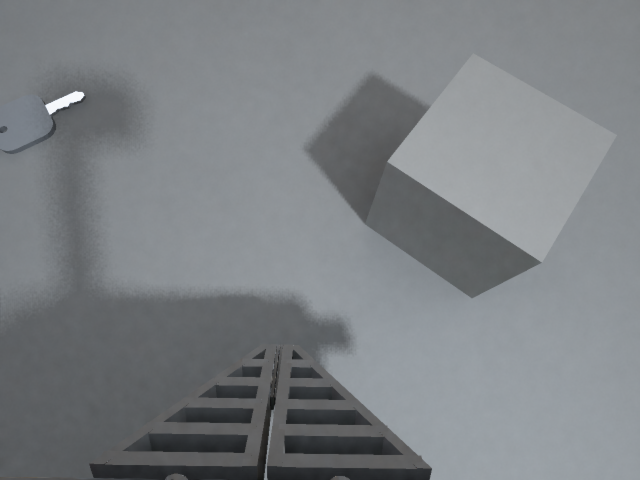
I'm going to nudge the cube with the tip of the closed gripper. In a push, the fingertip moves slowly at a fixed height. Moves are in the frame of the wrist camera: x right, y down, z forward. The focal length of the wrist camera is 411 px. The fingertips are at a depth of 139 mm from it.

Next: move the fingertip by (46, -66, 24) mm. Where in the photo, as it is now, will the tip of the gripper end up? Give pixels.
(402, 167)

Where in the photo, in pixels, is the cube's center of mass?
(472, 186)

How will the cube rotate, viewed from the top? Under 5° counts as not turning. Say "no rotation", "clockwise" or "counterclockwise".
clockwise

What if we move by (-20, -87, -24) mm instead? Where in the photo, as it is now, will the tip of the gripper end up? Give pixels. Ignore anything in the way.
(201, 63)

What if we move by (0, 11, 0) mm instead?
(280, 382)
